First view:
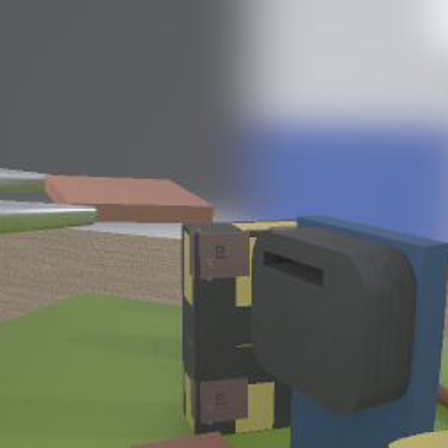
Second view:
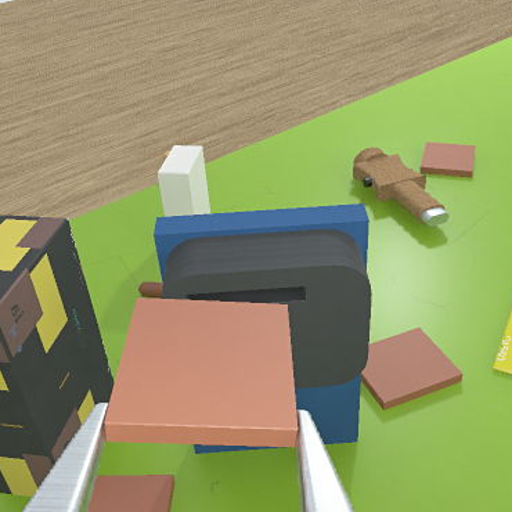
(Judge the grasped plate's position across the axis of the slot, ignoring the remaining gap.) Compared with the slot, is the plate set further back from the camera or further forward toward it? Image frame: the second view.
Further forward
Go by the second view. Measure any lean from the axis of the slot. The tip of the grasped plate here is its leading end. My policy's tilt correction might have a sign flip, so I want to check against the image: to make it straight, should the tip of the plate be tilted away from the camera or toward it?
The tip should be tilted toward the camera.
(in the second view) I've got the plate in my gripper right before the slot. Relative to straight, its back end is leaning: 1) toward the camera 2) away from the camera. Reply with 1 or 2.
1
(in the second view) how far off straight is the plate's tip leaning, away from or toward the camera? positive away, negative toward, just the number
+4°
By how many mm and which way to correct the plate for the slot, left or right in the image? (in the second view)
8.2 mm right
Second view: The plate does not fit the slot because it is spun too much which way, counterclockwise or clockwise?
clockwise
